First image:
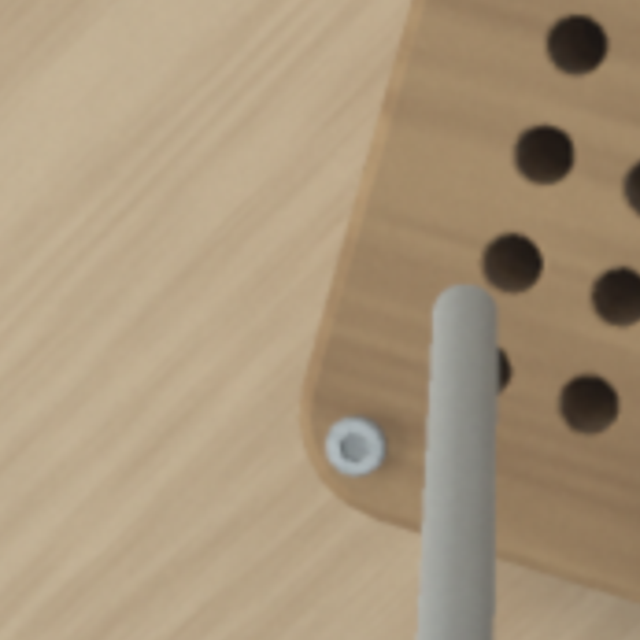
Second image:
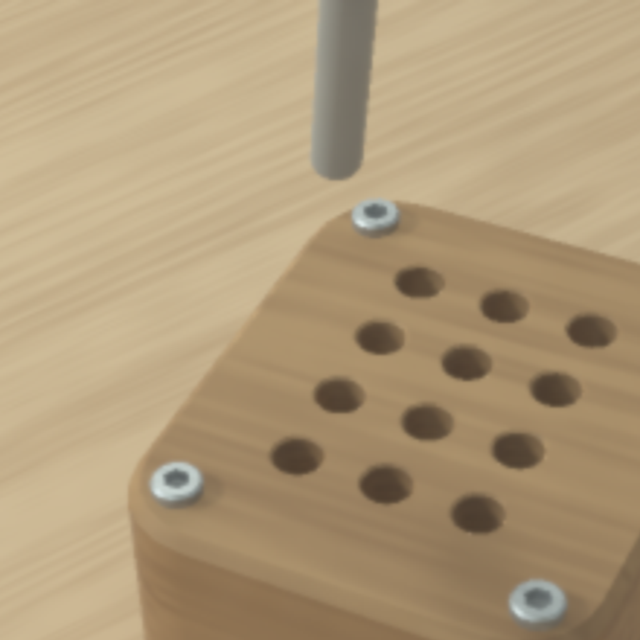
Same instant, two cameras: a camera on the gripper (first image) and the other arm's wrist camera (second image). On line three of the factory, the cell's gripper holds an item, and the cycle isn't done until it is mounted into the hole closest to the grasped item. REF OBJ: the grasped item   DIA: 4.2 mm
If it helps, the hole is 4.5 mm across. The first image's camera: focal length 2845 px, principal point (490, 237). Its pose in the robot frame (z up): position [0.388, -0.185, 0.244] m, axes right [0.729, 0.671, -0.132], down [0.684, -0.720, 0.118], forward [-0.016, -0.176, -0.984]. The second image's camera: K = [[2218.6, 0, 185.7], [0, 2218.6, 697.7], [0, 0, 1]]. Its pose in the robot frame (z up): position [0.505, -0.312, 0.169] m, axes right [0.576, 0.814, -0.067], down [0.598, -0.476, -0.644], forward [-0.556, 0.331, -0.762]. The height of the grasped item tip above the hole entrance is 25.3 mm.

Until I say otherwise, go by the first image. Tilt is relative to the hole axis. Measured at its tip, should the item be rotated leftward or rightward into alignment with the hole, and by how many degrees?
Rightward, 7°

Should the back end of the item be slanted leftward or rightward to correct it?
It should be slanted leftward.

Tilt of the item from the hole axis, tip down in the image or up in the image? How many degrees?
Up, 20 degrees

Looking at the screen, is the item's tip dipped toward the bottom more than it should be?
No
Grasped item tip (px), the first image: (465, 312)
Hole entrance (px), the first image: (513, 264)
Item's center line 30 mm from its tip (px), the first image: (457, 568)
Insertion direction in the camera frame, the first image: [0.13, -0.12, 0.98]
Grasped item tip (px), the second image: (336, 157)
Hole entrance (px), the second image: (340, 394)
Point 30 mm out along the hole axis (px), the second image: (335, 108)
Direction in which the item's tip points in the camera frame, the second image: [0.02, 0.32, 0.95]
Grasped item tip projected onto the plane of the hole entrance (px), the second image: (340, 394)
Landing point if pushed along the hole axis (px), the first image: (513, 263)

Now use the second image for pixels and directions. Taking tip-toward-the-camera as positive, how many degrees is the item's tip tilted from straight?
-21 degrees

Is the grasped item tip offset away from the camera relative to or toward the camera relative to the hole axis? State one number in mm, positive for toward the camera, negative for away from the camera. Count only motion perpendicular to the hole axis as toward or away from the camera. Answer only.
0.0
